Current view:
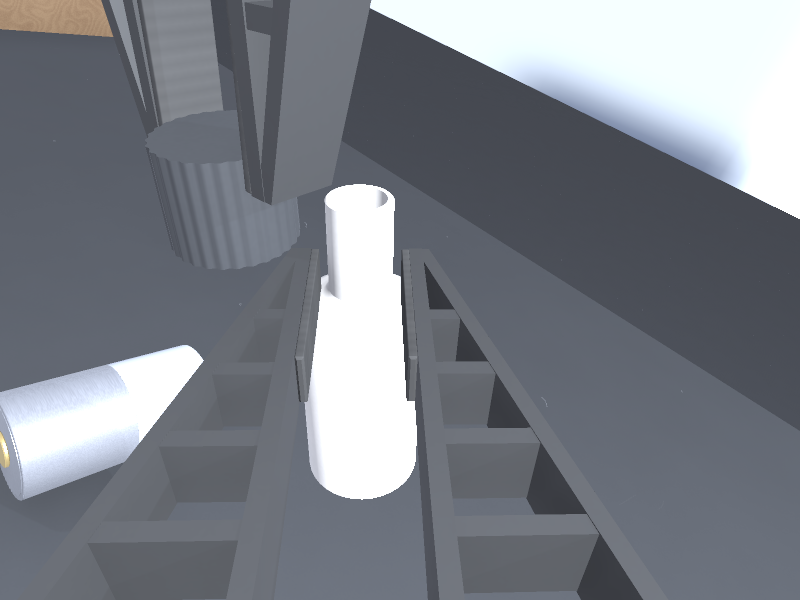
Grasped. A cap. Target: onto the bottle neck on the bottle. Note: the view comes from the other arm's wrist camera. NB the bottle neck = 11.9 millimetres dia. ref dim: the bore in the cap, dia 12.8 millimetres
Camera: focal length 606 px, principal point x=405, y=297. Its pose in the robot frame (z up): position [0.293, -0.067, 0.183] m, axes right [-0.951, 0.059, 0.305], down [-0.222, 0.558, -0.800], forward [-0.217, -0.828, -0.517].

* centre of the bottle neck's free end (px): x=359, y=198
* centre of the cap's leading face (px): x=236, y=234
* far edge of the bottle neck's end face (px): x=356, y=184
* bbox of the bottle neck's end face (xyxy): [324, 184, 394, 213]
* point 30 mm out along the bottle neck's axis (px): x=357, y=5
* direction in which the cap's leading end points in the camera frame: [-0.01, 0.80, 0.60]

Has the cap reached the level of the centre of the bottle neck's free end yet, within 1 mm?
no
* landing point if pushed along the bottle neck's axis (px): x=239, y=254

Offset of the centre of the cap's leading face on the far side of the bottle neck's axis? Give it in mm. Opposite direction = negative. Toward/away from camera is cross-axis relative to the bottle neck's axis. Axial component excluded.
-17.3

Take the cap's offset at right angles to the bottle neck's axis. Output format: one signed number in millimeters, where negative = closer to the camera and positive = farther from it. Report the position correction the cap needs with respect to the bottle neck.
17.3

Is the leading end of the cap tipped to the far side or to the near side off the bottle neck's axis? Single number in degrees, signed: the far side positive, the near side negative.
2.7

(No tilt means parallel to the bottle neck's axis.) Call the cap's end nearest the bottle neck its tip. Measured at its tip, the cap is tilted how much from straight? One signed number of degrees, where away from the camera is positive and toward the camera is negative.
+2.7°

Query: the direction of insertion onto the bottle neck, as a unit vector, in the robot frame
[-0.28, 0.00, -0.96]

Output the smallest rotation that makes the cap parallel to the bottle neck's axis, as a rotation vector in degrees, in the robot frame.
[3, -1, -1]

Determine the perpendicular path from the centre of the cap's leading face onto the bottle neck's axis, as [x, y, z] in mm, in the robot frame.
[-16.4, -19.2, 4.7]

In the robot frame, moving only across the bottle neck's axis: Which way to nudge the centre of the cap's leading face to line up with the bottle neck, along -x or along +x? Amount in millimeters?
-x, 16.4 mm

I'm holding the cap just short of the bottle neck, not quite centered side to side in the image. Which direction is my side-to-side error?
Leftward.
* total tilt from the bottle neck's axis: 3.0°
